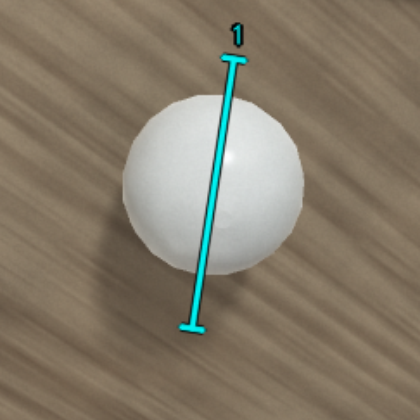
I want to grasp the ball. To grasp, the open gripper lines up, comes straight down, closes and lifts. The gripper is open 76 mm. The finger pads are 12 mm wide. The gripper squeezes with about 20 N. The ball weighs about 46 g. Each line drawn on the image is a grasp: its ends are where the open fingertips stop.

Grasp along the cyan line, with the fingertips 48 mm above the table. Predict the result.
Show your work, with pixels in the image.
Open fingertips: (192, 328) and (234, 58)
Way in: clear.
The fingers overlap it by 5 mm from their tips.
They meet a corner or a slope.
That's too steep for friction to hold.
Answer: It slips out of the fingers as they lift.
